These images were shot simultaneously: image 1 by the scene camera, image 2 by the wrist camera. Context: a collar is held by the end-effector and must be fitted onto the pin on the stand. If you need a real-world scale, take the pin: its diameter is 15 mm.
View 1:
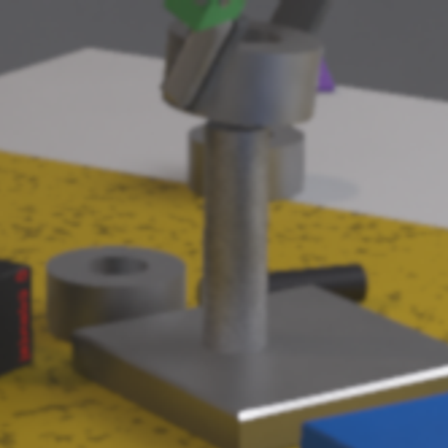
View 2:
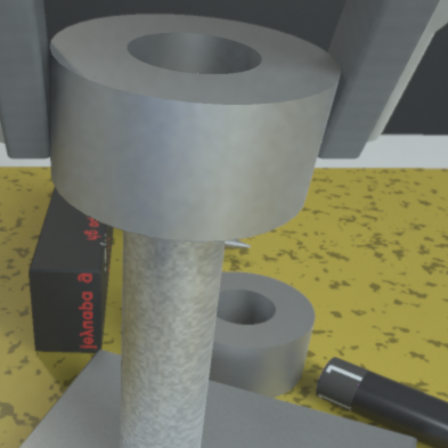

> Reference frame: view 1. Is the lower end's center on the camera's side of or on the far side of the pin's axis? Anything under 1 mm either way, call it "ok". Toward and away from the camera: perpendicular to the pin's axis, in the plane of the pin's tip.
ok

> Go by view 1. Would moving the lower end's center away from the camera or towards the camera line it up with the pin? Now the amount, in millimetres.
0 mm

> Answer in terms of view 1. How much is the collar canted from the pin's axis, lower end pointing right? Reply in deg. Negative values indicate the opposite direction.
-6

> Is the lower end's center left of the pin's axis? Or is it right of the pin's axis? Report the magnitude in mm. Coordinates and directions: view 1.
0 mm
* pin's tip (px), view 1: (236, 124)
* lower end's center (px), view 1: (237, 106)
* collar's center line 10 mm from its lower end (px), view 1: (242, 62)
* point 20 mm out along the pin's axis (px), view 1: (238, 35)
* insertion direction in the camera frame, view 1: [-0.02, 0.91, 0.42]
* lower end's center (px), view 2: (177, 176)
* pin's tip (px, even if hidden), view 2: (176, 204)
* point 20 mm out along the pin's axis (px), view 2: (186, 51)
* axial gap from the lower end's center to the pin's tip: 4 mm
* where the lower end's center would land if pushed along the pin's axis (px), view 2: (175, 204)
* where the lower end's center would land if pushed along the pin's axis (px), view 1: (237, 124)

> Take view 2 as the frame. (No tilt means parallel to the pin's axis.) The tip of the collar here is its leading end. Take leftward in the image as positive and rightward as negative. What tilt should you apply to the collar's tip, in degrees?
-4°

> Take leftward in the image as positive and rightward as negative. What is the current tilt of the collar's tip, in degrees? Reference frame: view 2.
4°
